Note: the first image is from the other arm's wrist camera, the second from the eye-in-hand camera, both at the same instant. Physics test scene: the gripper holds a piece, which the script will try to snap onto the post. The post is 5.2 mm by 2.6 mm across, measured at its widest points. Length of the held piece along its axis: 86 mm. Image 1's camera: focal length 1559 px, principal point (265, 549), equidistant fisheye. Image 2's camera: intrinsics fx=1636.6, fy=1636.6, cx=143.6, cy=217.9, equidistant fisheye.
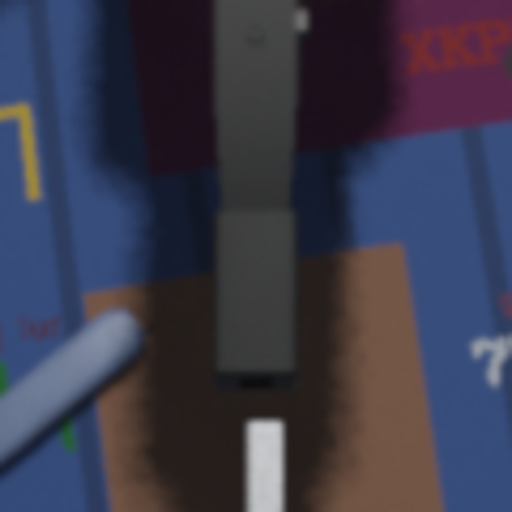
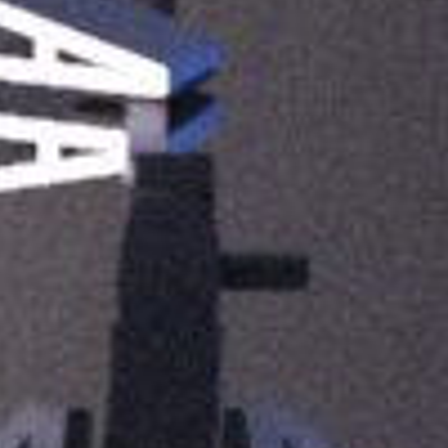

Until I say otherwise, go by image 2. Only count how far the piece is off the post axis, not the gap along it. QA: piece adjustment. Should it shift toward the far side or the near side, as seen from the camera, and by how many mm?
Far side, 1 mm
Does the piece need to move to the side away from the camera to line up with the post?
Yes
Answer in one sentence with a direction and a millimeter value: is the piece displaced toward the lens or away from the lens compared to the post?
It is displaced 1 mm toward the lens.
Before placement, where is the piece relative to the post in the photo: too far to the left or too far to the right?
It's too far to the right.
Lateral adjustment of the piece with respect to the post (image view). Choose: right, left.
Left
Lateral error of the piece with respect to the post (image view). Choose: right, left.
Right
